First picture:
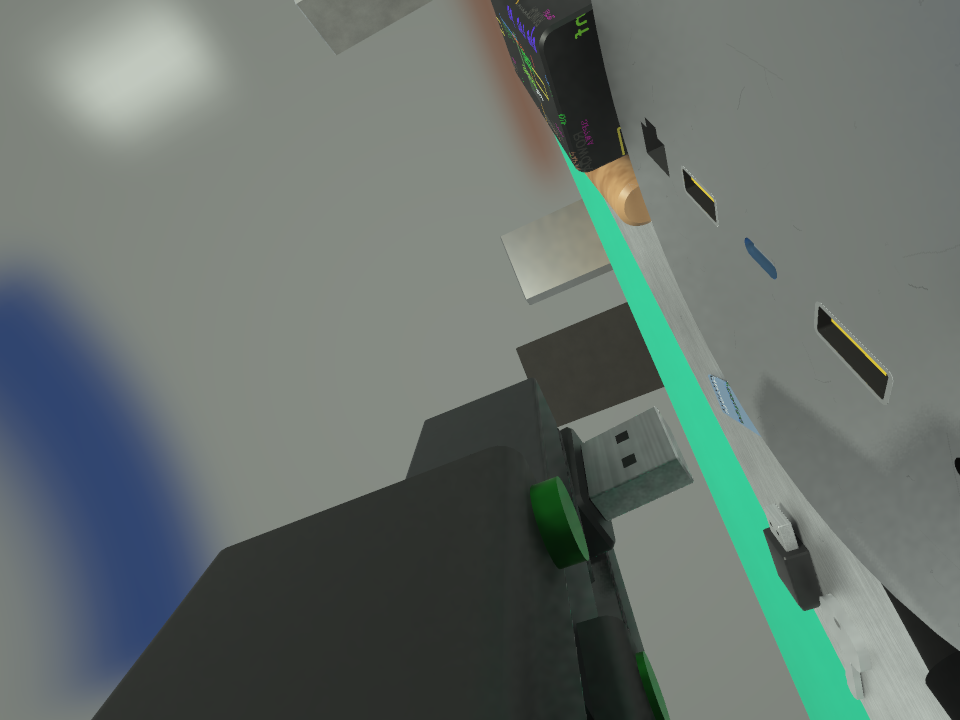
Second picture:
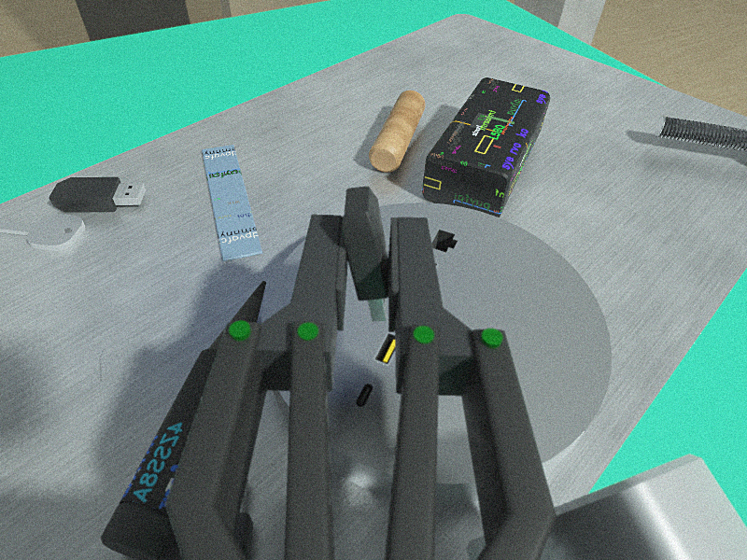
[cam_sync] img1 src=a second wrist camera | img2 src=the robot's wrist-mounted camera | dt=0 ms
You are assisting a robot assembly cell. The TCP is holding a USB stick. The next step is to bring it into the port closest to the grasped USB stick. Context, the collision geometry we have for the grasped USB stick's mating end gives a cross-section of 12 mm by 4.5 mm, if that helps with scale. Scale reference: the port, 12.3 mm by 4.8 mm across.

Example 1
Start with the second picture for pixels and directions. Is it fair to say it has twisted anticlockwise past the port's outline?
Yes
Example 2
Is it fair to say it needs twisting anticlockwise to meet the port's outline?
No
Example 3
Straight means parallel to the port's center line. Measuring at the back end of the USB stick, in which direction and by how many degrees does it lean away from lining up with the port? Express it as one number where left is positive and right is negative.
+10.6°
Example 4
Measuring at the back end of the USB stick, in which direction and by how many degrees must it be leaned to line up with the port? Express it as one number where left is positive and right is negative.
-10.6°
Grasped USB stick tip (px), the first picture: (673, 441)
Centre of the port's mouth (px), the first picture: (849, 350)
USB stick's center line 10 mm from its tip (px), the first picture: (604, 474)
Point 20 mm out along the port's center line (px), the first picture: (683, 411)
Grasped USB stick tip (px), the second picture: (379, 307)
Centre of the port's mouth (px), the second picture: (388, 348)
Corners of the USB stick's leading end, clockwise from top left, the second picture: (373, 294), (386, 293), (386, 321), (372, 322)
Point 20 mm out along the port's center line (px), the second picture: (391, 312)
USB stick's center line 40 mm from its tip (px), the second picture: (357, 204)
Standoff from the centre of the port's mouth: 22.2 mm
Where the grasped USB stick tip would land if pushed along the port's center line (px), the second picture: (377, 347)
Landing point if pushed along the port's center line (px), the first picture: (854, 376)
